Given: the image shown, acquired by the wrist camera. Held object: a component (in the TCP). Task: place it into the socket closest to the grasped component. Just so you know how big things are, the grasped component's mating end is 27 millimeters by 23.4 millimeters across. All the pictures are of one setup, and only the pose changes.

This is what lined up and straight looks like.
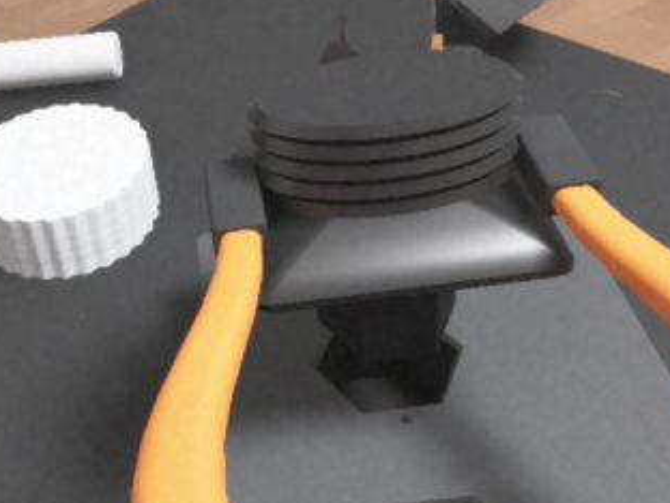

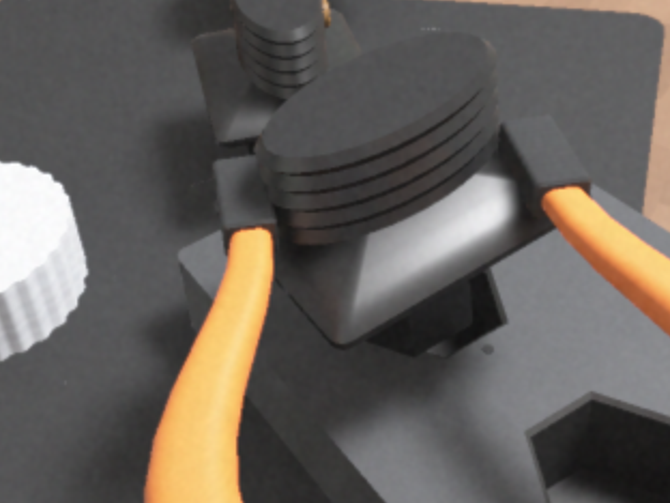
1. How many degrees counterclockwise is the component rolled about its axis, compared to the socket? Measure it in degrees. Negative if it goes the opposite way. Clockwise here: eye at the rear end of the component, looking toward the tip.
-2.2
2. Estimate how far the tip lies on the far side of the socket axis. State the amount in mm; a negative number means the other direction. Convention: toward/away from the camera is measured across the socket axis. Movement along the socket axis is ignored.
-5.6
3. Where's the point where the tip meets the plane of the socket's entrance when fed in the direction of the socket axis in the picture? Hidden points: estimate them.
(406, 319)
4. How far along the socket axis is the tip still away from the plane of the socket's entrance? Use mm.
3.9 mm
